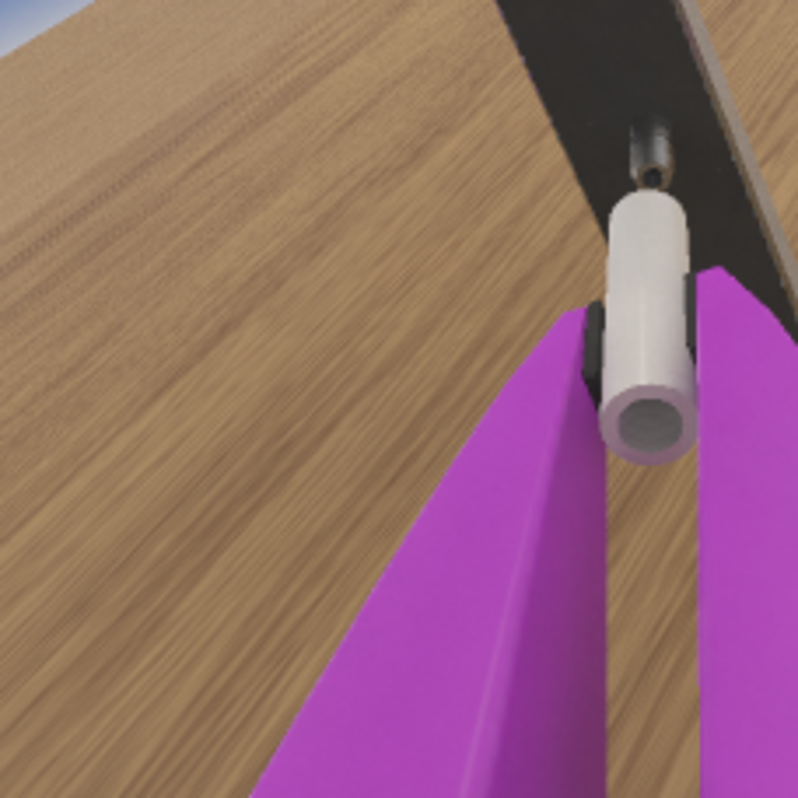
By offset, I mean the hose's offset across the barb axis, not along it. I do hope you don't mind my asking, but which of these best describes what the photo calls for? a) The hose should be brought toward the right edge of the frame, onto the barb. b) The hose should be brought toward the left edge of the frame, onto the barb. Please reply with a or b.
a
